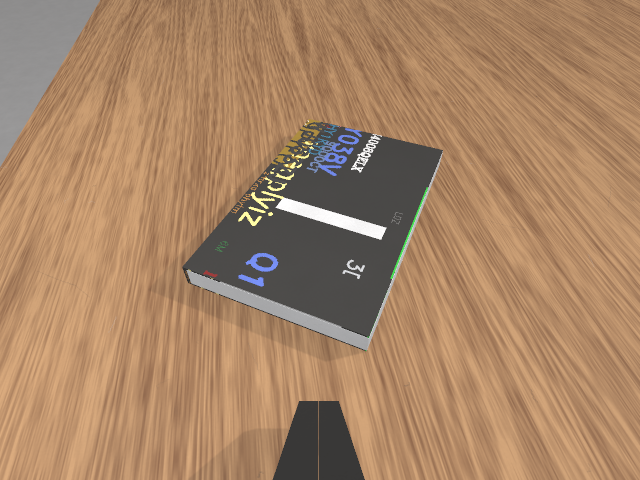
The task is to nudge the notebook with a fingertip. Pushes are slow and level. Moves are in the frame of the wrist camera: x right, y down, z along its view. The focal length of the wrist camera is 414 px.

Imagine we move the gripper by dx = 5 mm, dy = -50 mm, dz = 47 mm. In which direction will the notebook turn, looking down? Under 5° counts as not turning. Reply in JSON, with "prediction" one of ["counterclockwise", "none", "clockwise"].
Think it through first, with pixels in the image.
The push goes from [318, 417] to [330, 264].
In the image, it goes mostly up.
The center of mass is at [331, 208].
The push's line passes through the center of mass.
Pushing up, through the center of mass, slides it with almost no turn.
Answer: {"prediction": "none"}

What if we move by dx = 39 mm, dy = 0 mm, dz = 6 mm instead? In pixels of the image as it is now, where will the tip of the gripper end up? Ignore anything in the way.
[429, 410]

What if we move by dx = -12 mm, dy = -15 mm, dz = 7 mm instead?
[285, 369]
